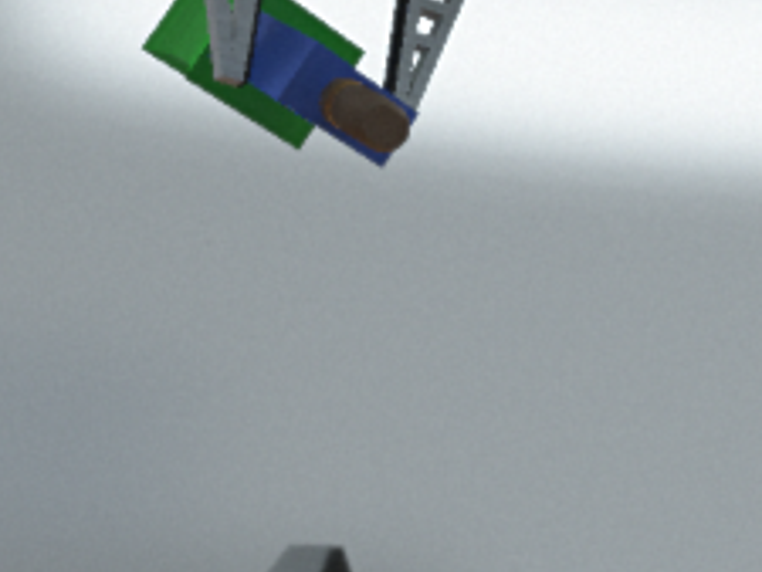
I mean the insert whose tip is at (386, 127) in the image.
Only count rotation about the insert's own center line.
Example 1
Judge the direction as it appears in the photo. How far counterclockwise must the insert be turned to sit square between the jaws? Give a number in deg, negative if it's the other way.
17.8
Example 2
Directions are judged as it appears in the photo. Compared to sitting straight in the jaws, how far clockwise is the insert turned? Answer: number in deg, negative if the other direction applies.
17.8
